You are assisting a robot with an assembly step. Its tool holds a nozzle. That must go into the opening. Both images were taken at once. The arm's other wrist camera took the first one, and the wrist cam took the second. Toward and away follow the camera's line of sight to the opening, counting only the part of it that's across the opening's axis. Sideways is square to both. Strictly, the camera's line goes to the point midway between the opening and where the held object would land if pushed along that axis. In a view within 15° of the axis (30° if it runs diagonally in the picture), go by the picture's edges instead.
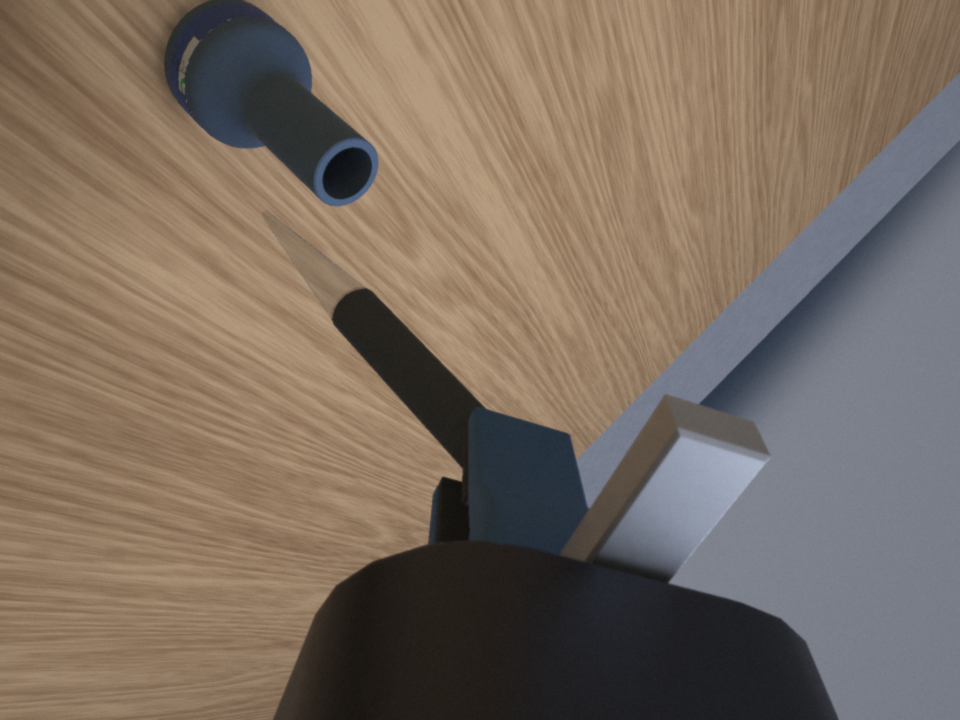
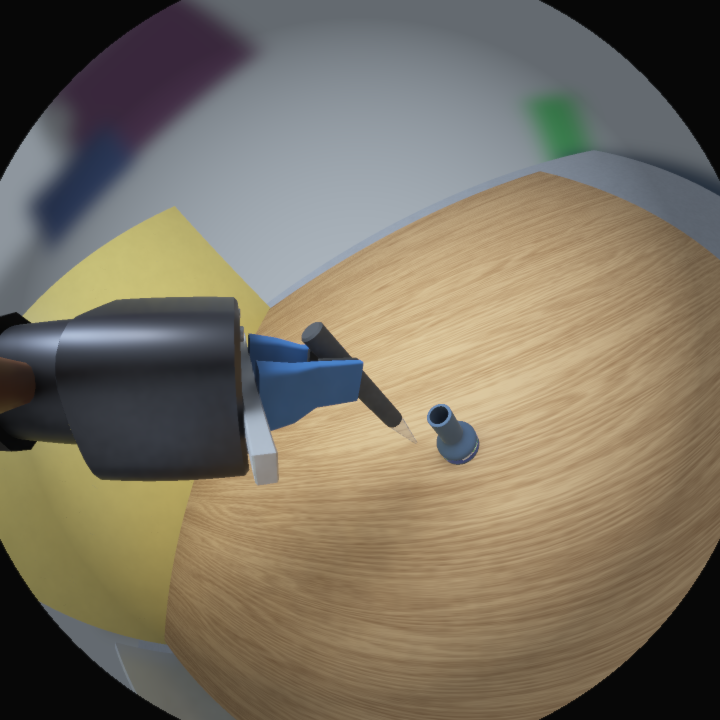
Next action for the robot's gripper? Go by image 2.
Move the nozzle 26.0 mm right and 10.8 mm away from the camera. Then guide it straight in.
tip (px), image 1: (265, 214)
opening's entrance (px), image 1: (347, 173)
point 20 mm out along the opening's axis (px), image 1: (390, 212)
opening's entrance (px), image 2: (438, 415)
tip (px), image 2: (415, 442)
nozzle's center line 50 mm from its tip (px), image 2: (384, 409)
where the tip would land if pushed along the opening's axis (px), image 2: (420, 446)
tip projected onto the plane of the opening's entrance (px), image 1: (249, 196)
